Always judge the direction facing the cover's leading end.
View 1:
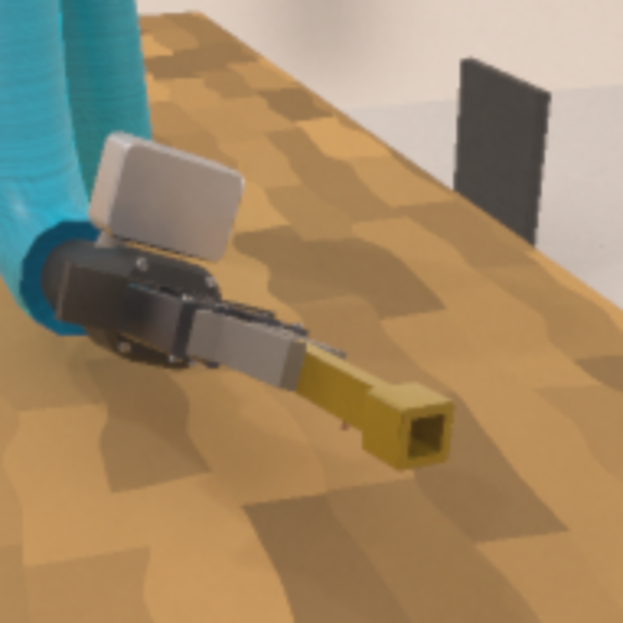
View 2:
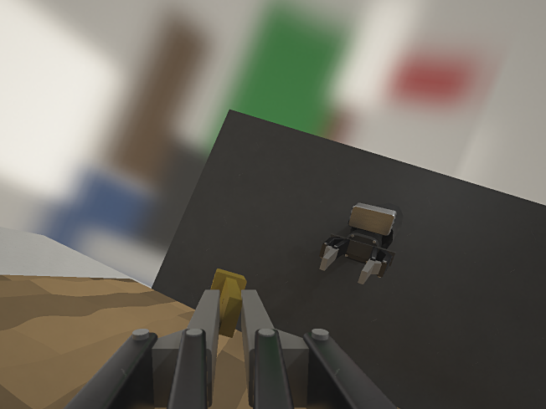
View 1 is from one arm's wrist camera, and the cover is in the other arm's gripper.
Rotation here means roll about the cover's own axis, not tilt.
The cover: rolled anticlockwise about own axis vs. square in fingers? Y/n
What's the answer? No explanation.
yes
